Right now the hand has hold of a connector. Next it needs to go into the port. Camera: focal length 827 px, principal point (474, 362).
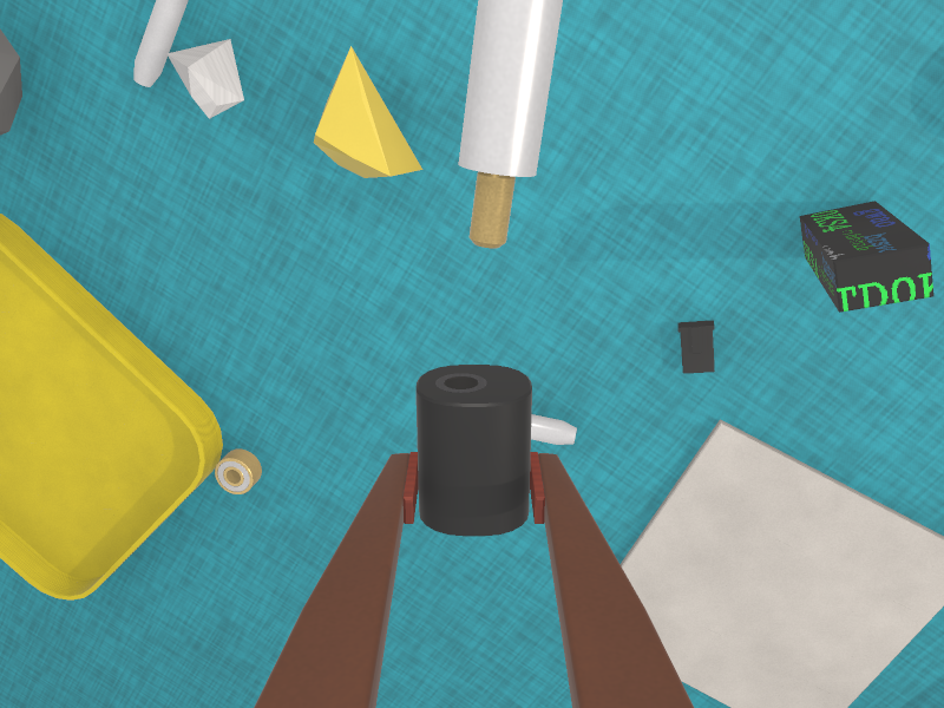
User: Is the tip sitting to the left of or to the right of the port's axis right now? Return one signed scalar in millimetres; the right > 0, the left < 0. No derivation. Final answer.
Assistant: +4
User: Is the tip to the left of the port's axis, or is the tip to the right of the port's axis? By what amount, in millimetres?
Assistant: Right, 4 mm
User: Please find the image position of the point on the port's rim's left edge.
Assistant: (443, 383)
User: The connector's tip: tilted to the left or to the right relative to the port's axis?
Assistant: Left
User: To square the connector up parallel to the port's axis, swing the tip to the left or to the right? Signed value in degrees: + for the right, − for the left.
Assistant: +7.4
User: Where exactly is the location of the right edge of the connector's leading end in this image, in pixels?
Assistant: (499, 246)
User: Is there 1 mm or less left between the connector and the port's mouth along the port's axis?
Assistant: No
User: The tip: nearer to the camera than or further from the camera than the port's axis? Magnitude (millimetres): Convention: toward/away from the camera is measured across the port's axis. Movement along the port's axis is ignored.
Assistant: Nearer, 6 mm
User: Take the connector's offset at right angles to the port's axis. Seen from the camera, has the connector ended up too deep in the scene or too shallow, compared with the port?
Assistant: Too shallow
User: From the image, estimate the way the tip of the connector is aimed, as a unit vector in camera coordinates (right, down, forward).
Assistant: [-0.13, 0.93, 0.35]
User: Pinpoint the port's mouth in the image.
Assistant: (461, 383)
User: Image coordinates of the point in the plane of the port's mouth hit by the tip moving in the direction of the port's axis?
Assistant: (486, 398)
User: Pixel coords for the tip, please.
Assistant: (486, 245)
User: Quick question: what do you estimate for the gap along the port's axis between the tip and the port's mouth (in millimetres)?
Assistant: 25 mm
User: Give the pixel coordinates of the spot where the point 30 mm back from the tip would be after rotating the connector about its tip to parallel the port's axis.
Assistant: (488, 24)
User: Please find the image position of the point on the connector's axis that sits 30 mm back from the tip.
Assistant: (516, 26)
